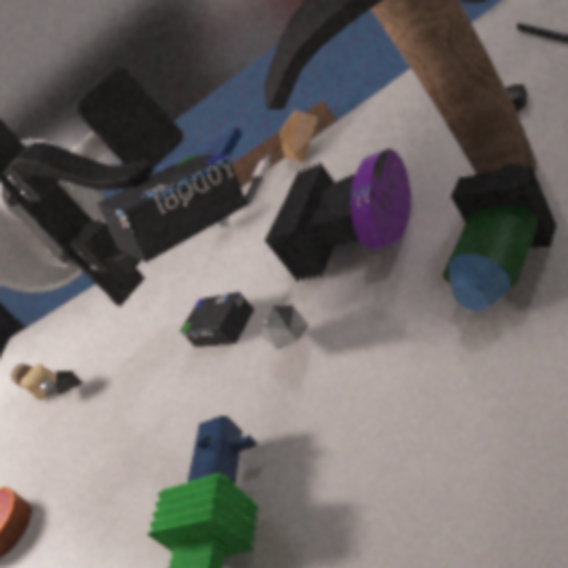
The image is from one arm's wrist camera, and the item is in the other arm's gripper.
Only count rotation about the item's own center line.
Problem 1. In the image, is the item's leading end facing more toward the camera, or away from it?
toward
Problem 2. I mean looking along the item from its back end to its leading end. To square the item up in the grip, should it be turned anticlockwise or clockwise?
clockwise
